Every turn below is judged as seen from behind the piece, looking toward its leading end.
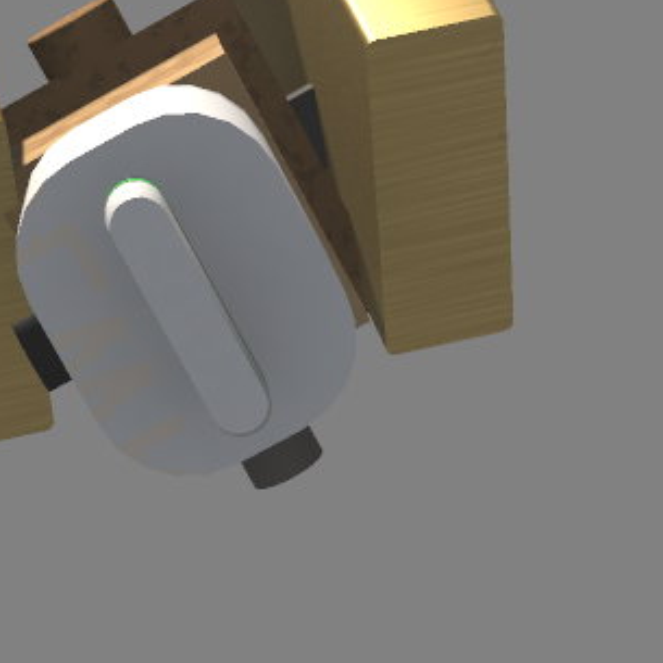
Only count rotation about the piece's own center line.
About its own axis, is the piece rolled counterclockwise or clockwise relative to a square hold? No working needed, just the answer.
clockwise
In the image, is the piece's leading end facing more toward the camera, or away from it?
toward
